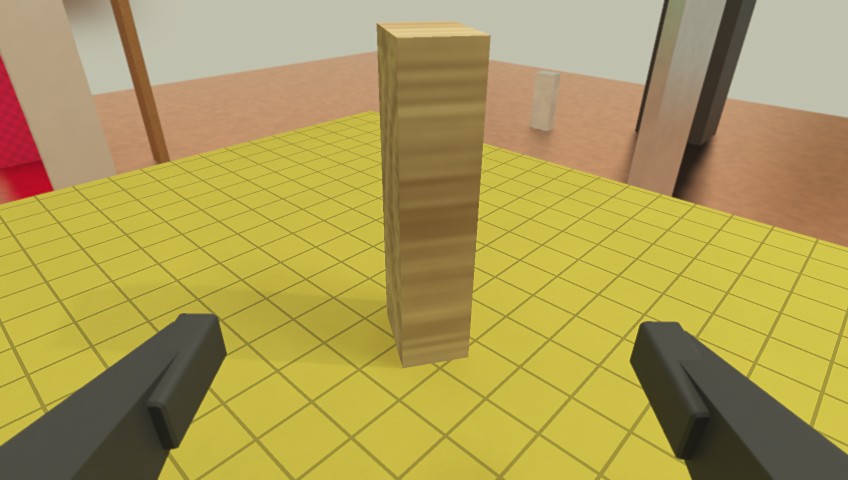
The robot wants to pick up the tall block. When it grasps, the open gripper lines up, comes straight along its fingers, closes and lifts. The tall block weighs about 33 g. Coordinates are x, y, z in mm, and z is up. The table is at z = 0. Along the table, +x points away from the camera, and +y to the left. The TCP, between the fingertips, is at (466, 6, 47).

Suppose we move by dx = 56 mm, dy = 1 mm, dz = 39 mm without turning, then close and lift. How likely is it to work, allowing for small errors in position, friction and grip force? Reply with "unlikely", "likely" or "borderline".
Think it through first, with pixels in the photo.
Open fingertips: (266, 64) and (578, 67)
Their height above the table: 86 mm
Way in: clear.
The fingers overlap it by 15 mm from their tips.
Width at the pads: 23 mm
Once gripped, the pads press on it head-on.
Weight: about 33 g
Center of mass: (426, 206)
The pads can hold that.
Answer: likely

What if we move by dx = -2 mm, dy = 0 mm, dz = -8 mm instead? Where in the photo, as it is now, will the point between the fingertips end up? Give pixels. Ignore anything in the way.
(427, 378)

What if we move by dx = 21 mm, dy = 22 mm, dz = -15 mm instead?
(333, 325)
